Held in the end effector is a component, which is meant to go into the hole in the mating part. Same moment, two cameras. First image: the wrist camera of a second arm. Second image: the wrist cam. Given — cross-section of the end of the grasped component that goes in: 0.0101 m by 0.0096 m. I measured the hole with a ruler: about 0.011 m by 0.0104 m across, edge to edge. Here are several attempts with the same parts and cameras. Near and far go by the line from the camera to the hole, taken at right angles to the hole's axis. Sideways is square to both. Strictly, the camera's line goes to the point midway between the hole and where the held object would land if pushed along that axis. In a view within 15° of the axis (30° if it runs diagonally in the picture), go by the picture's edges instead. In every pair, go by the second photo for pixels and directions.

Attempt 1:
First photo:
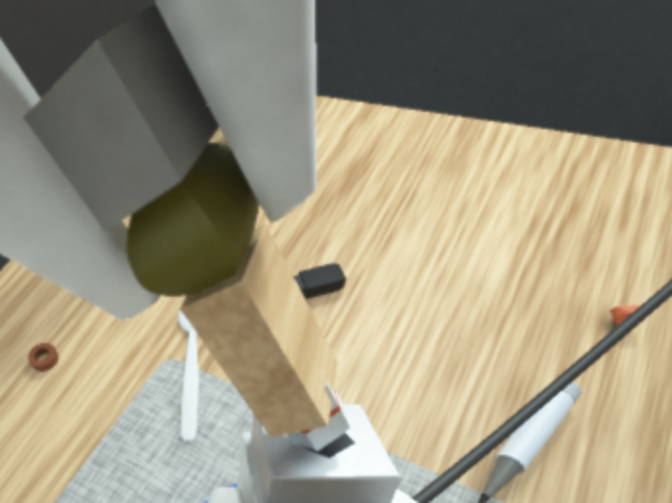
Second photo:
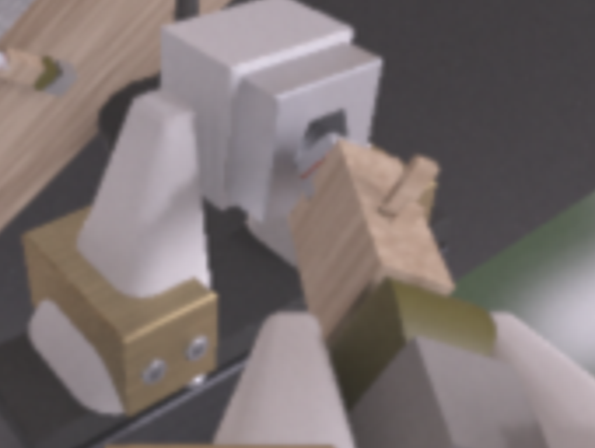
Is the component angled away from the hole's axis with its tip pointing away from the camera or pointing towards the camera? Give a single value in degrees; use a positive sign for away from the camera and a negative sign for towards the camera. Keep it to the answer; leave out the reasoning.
27.1
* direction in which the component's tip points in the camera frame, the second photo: [-0.01, -0.60, 0.80]
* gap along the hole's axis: 3 mm

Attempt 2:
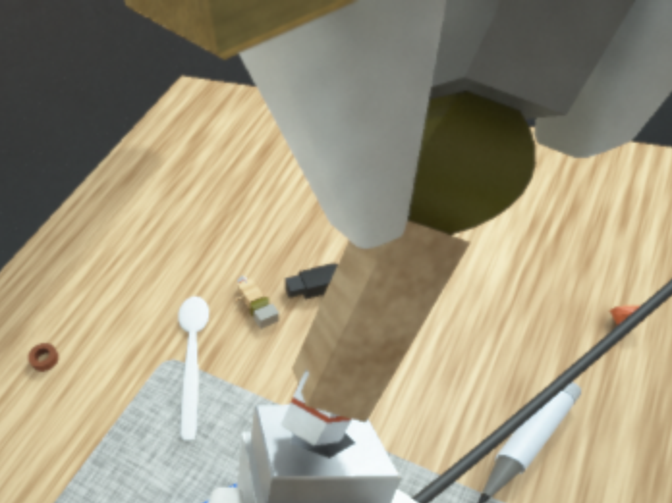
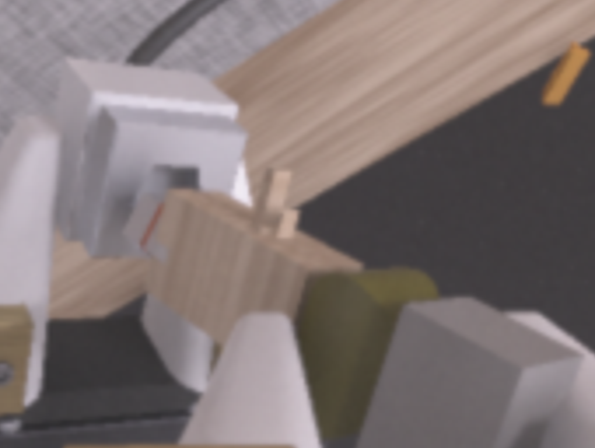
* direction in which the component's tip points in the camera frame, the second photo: [-0.59, -0.36, 0.73]
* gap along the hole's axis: 3 mm

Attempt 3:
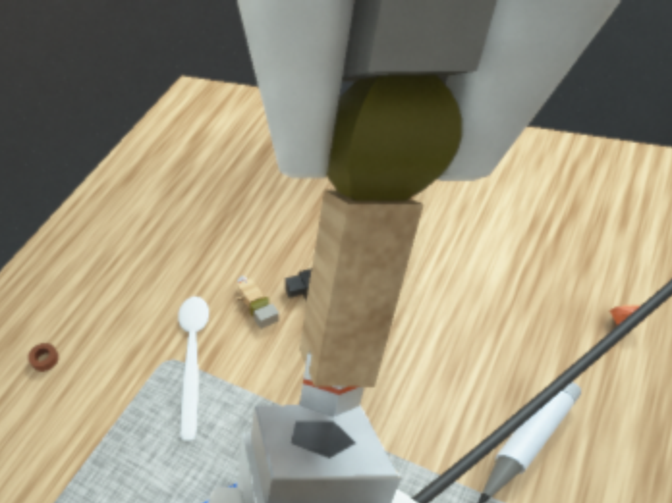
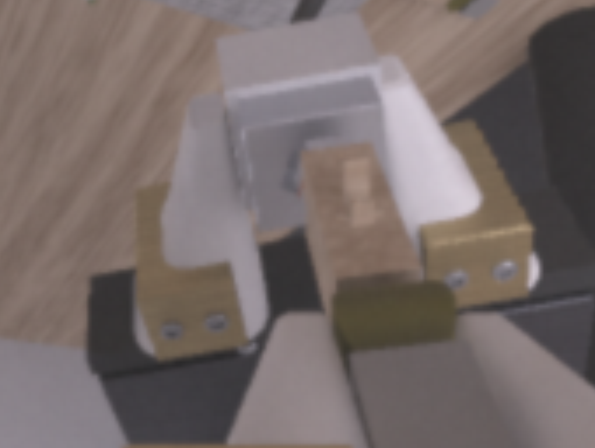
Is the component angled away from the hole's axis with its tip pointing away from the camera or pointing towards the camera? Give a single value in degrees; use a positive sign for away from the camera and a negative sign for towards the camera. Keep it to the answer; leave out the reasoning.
3.3
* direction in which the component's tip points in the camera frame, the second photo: [-0.01, -0.60, 0.80]
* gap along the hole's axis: 4 mm

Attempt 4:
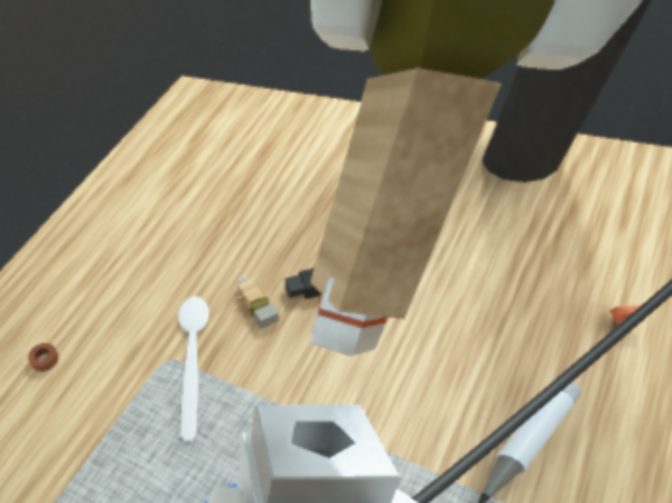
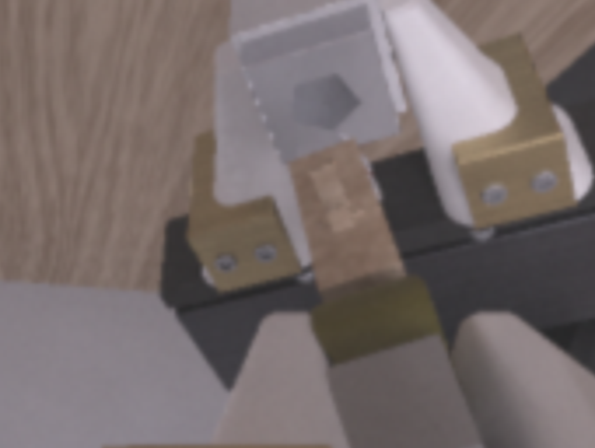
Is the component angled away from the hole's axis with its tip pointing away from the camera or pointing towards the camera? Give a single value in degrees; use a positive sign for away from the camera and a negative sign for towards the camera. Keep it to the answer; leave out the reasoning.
5.3
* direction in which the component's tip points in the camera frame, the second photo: [-0.01, -0.60, 0.80]
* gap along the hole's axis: 16 mm

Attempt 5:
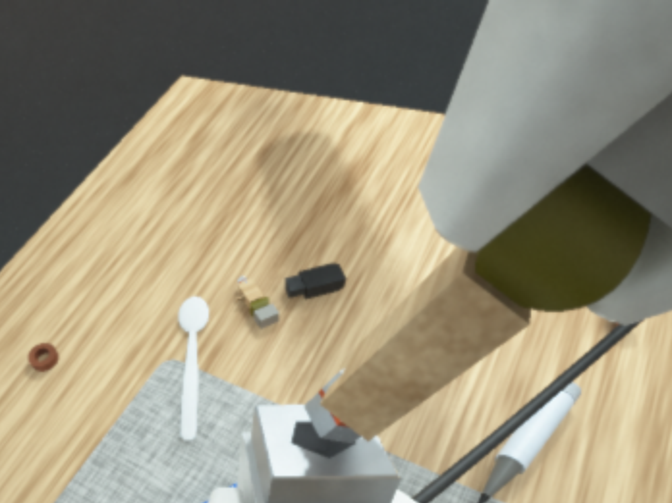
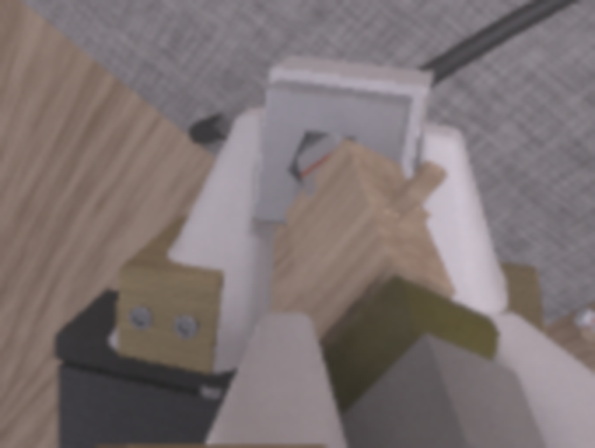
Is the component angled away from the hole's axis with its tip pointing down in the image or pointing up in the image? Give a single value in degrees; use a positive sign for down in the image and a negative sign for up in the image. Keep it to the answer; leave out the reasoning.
-19.8
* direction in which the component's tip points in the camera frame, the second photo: [-0.01, -0.60, 0.80]
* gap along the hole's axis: 3 mm

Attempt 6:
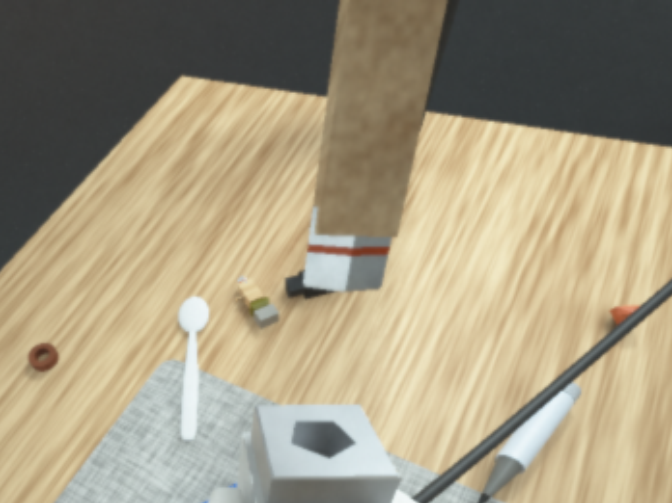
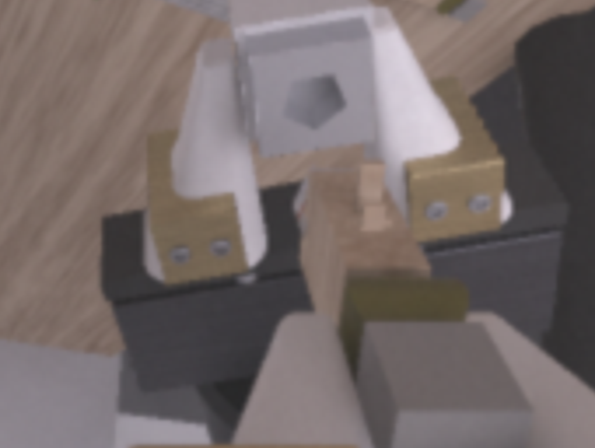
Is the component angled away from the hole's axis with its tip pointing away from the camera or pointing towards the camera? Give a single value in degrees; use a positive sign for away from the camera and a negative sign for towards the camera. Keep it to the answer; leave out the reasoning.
10.7
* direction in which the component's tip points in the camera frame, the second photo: [0.00, -0.47, 0.88]
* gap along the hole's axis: 25 mm
